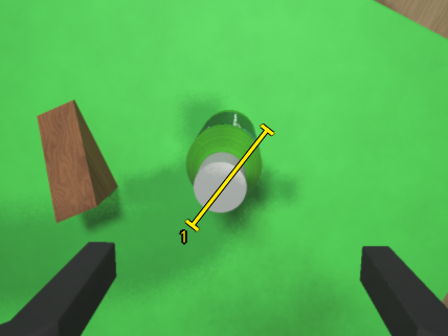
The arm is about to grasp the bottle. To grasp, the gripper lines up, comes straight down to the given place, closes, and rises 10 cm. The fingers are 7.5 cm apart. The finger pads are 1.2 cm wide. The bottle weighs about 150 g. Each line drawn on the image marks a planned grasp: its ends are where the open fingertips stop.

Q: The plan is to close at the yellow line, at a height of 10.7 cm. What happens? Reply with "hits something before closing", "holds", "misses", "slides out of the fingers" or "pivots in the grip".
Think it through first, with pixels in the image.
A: Open fingertips: (192, 225) and (267, 129)
Way in: clear.
The fingers overlap it by 2.2 cm from their tips.
Width at the pads: 2.8 cm
Once gripped, the pads press on it about 30° from head-on.
Weight: about 150 g
Center of mass: (226, 151), 0.5 cm horizontally from the middle of where it's gripped
The pads can hold that.
Answer: holds
